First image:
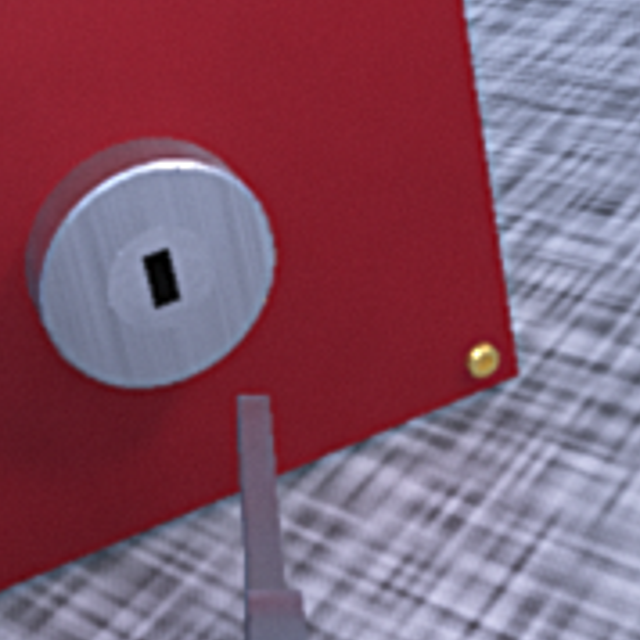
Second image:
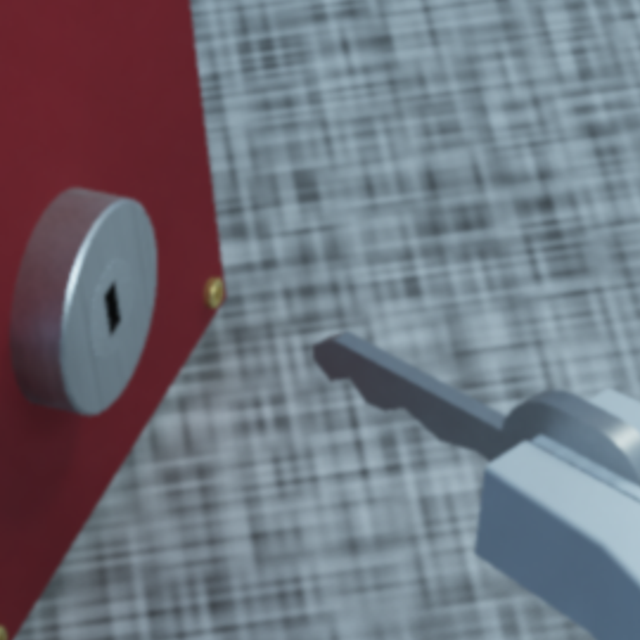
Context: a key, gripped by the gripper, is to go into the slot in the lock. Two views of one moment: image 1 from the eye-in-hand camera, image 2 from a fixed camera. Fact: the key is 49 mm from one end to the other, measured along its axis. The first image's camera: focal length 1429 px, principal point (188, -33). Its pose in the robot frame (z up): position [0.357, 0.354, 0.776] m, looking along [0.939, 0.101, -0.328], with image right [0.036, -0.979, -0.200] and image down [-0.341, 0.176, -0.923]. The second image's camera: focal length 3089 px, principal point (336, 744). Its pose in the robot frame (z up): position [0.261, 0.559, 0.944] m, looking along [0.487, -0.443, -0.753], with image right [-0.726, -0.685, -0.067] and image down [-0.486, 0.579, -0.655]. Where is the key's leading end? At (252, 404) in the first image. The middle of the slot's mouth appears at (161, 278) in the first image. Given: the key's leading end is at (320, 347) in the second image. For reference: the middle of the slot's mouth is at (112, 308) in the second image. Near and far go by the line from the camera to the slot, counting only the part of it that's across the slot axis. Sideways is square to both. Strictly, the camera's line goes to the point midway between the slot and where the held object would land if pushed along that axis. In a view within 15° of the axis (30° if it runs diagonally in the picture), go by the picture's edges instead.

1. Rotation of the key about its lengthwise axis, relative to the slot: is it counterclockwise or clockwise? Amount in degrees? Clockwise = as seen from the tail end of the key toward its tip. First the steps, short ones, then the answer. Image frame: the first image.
Across its tip, its midline runs from (237, 404) to (266, 404)
Matched to the slot, that would run from (237, 407) to (266, 402)
So it's rolled about 12° clockwise
Answer: clockwise, 12°

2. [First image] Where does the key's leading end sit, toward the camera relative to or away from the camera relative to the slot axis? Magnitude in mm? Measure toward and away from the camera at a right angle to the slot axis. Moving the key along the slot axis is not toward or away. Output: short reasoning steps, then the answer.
The first image: tip at (252, 404), slot at (161, 278)
The second image: tip at (320, 347), slot at (112, 308)
Let g be the gap along the axis, d the offset away from the first image's camera, and s the offset to the right in the first image
s ≈ 0.3 mm
In the first image it looks 13.9 mm out along the axis: 0.54 g + 0.84 d = 13.9
In the second image it looks 25.2 mm out along the axis: 0.92 g + 0.34 d + 0.18 s = 25.2
Solving: g = 27.8 mm, d = -1.3 mm
Answer: toward, 1.3 mm

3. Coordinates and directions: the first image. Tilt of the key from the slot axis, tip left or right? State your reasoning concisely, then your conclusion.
Tip at (252, 404)
20 mm back along its center line: (262, 566)
If it were straight, that would be at (345, 541)
The difference has a component of 82.7 px left
At about 13.04 px/mm, that's 82.7 / 13.04 = 6.3 mm
Its tail end leans asin(6.3 / 20) = 18° that way, so its tip points right
Answer: right
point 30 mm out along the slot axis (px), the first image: (264, 429)
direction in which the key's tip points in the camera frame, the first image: [0.00, -0.34, 0.94]
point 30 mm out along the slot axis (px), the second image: (338, 358)
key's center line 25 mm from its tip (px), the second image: (481, 434)
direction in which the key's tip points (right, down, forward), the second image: [-0.75, -0.47, 0.47]
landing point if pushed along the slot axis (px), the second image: (110, 301)
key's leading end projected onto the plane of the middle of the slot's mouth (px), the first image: (158, 268)
